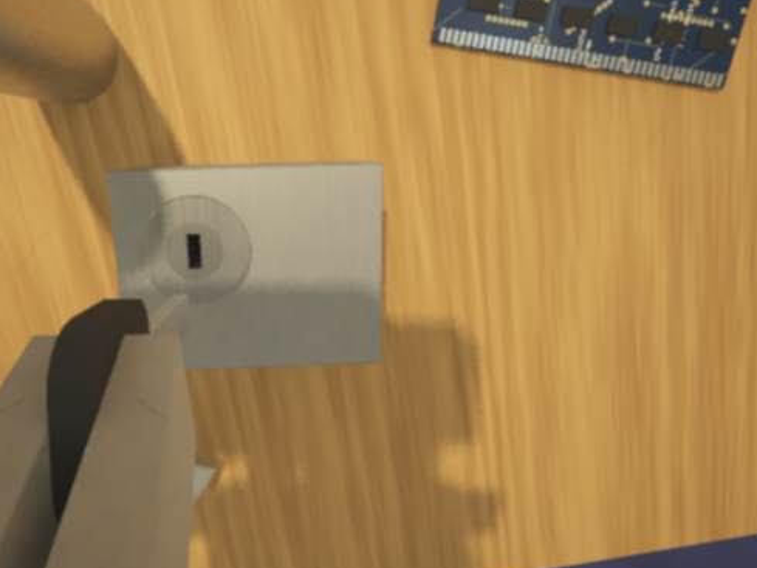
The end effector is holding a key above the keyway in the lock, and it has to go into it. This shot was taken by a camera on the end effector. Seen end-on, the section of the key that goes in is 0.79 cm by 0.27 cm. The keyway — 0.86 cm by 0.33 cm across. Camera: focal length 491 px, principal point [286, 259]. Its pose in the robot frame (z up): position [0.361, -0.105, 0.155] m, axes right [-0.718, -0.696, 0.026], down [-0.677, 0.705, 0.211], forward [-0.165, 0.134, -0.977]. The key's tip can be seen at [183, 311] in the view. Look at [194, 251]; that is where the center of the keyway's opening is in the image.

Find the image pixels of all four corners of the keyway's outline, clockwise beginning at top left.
[186, 234], [200, 233], [202, 268], [188, 269]
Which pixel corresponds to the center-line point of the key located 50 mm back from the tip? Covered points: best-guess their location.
[86, 429]
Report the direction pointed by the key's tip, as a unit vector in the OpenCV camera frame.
[-0.02, -0.12, 0.99]
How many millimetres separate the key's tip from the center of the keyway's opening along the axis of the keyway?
Can't tell exactly when looking along the axis: roughly 17 to 30 mm. A side view would settle it.
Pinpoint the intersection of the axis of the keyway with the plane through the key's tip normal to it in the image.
[176, 273]
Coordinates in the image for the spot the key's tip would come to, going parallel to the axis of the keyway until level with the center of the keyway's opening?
[200, 283]
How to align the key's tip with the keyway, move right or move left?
Left
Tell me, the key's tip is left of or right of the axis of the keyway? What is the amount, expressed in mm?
Right, 1.1 mm
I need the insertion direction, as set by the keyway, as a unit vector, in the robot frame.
[0.00, 0.00, -1.00]
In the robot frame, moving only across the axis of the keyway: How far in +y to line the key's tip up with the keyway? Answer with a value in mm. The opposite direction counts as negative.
-4.8
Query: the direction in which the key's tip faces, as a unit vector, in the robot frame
[-0.07, 0.06, -1.00]
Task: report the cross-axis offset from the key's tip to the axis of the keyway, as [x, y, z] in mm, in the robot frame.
[6.2, -4.8, 0.0]
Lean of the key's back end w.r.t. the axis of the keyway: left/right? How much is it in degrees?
0°
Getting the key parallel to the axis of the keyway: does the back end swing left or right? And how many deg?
0°
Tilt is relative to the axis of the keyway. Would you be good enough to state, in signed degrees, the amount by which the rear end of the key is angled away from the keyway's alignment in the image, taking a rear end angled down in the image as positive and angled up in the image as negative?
-5°
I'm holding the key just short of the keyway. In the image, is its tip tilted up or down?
Down
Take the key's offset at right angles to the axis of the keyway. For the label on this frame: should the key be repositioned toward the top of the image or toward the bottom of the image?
Top
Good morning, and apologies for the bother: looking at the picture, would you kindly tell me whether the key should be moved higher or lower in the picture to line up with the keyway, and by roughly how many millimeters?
Higher, by 7.8 mm
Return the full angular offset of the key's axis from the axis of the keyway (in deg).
5°
